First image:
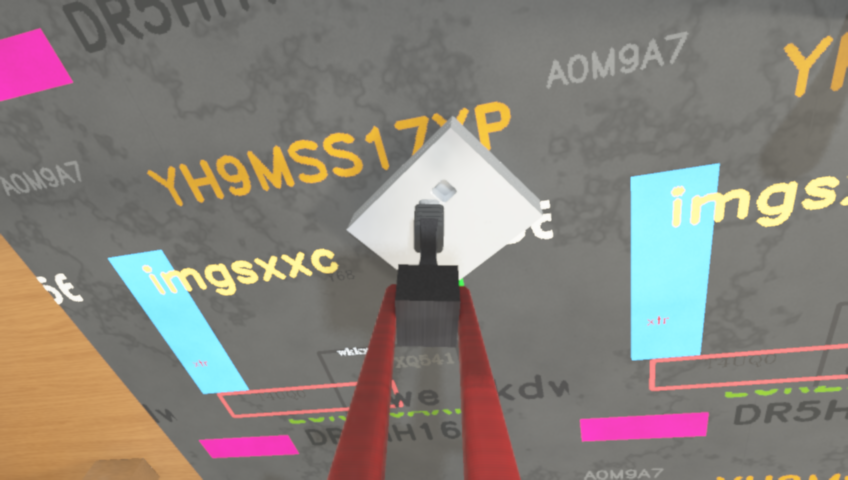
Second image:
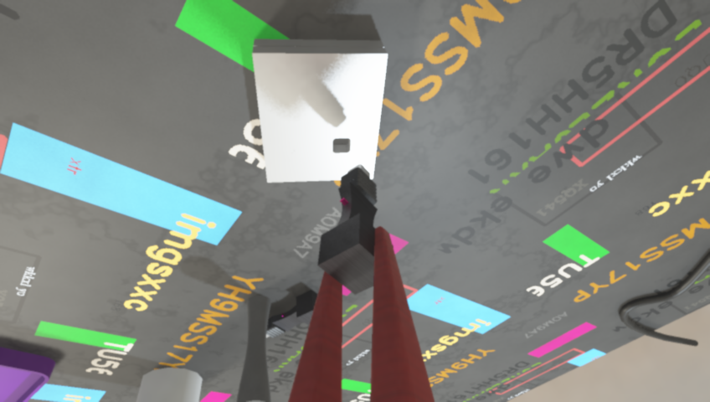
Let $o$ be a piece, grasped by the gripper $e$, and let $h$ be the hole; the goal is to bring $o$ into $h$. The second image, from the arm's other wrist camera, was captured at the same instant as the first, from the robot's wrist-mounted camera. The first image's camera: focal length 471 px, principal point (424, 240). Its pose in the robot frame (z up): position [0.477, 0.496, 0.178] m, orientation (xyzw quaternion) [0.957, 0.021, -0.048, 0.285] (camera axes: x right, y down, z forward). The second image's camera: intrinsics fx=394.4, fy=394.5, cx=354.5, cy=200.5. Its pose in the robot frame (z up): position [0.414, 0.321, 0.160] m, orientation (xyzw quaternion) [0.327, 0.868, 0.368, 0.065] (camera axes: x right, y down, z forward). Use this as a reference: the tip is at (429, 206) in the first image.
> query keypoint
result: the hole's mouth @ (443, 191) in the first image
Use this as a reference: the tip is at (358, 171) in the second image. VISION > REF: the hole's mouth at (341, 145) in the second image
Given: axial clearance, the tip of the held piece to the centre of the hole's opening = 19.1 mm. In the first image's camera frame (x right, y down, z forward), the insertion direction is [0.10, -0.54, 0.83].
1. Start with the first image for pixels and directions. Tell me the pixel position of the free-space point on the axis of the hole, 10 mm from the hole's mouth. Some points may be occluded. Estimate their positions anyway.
(442, 203)
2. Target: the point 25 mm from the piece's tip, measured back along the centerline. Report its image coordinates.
(428, 254)
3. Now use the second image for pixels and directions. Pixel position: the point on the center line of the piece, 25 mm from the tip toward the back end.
(358, 211)
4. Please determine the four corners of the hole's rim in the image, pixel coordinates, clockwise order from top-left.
(333, 138), (350, 138), (349, 152), (332, 153)
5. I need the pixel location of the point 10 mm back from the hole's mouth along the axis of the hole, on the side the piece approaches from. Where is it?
(344, 159)
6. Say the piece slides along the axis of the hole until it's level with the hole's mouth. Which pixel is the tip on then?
(353, 145)
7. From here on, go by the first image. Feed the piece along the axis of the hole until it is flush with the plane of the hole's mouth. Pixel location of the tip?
(434, 182)
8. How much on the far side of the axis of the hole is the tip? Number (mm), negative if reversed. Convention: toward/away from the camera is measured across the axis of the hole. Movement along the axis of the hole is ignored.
-3
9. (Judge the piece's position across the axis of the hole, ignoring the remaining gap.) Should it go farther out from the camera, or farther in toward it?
Farther out from the camera, 3 mm.
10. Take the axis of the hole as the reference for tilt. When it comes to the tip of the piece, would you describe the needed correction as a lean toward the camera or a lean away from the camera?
Away
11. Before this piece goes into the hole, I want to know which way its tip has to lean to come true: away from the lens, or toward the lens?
Away from the lens
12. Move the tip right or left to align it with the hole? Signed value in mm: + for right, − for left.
4
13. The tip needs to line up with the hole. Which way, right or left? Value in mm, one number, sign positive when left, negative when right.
-4
